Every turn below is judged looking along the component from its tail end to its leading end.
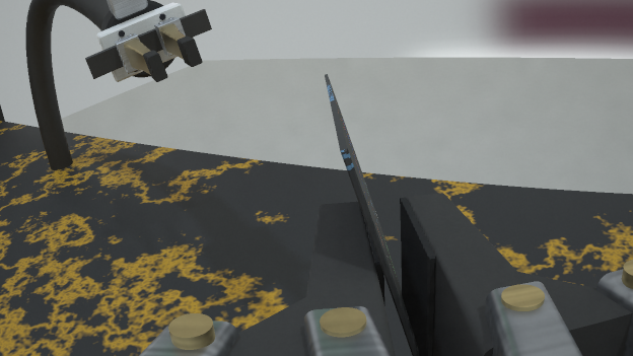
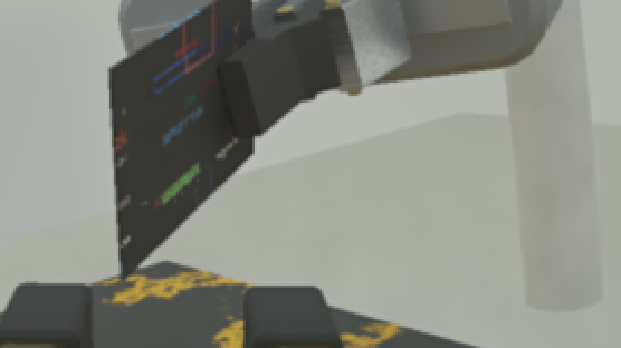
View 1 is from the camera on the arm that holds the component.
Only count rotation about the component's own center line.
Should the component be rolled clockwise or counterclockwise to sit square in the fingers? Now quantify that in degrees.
Clockwise, 15°

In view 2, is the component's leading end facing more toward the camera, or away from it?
Toward
